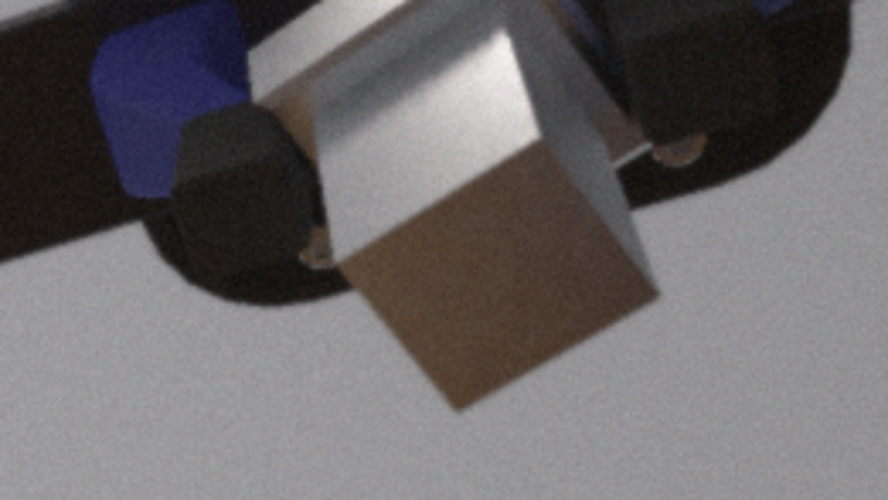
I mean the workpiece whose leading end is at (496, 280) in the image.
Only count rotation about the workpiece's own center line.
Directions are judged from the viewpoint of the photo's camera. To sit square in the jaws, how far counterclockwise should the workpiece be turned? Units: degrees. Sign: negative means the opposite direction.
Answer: -18
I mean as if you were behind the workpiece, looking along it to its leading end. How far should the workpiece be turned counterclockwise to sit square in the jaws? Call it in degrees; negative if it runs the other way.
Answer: 18
